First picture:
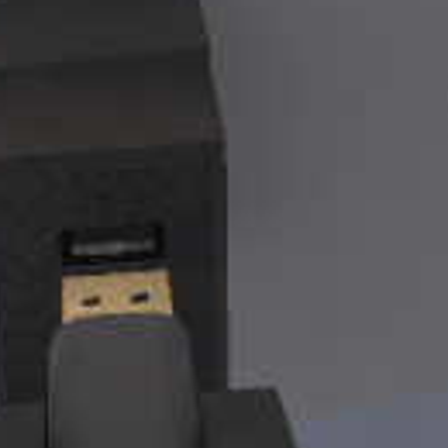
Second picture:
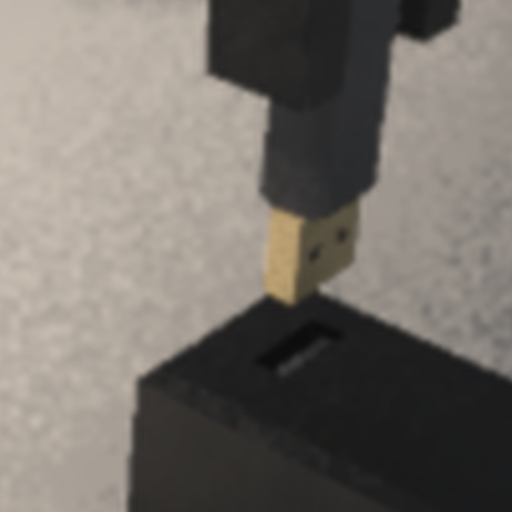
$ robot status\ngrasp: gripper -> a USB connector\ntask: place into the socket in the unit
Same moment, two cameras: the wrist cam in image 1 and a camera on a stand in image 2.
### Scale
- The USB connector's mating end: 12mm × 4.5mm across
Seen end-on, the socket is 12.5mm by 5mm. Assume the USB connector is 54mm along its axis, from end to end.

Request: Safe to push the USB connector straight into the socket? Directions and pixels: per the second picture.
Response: Yes. It's lined up and straight, so guide it straight in.

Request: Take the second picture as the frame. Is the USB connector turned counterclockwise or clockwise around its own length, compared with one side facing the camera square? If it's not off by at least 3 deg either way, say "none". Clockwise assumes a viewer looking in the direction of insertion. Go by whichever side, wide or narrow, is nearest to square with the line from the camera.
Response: Clockwise
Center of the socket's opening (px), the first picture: (112, 244)
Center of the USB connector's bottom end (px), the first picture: (115, 290)
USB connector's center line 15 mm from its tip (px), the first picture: (120, 364)
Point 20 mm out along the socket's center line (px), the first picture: (118, 337)
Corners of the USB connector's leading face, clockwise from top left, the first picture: (61, 277), (167, 269), (169, 303), (64, 310)
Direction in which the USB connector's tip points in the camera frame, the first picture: [0.01, -0.61, 0.79]
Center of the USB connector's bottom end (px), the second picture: (308, 278)
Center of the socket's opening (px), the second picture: (299, 347)
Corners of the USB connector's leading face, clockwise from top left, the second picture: (261, 291), (323, 251), (354, 265), (293, 306)
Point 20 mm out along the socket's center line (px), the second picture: (314, 203)
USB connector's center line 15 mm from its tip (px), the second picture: (320, 167)
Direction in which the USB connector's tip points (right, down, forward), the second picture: [0.00, 0.81, 0.58]
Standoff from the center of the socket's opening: 9.9 mm
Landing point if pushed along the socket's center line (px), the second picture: (300, 348)
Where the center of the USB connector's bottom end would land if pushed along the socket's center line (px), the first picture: (112, 246)

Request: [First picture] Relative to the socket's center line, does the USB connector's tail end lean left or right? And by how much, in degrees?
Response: 0 deg
